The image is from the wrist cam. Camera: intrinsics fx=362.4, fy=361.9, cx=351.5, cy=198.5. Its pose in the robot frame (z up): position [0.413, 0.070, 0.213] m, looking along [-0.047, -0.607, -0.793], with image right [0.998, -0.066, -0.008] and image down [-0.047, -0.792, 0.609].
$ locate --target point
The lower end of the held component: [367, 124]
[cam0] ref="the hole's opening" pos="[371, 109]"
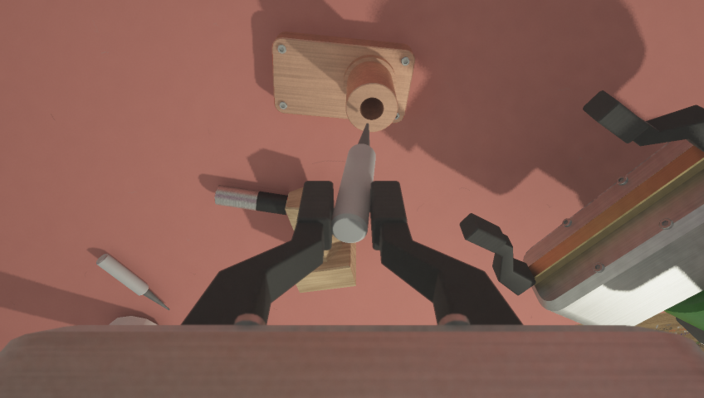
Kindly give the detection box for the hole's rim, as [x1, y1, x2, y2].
[359, 97, 383, 120]
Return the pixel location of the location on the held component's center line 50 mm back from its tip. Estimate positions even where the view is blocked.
[357, 179]
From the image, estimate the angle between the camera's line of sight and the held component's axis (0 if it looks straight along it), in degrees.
23 deg
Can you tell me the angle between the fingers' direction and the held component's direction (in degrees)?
6 deg
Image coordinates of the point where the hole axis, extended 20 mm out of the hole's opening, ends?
[373, 128]
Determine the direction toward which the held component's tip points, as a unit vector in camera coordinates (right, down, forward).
[0.11, -0.56, 0.82]
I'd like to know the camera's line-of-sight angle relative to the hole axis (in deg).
24 deg
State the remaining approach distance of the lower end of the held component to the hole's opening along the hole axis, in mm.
6 mm
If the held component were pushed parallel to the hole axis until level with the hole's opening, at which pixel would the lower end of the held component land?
[367, 119]
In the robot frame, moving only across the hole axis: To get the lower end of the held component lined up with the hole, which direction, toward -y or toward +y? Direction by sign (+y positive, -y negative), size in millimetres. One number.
+5
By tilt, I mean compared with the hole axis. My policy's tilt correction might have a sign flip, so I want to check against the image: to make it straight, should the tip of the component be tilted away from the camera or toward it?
The tip should be tilted toward the camera.
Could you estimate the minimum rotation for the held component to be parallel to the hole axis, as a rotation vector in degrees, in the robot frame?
[3, 5, 0]
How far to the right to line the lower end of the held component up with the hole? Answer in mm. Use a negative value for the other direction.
+3
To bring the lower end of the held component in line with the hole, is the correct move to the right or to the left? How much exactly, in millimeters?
Right, 3 mm
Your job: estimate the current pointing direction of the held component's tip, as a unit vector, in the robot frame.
[0.09, -0.06, -0.99]
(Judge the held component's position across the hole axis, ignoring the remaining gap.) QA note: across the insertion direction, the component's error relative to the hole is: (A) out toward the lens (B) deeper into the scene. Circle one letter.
B
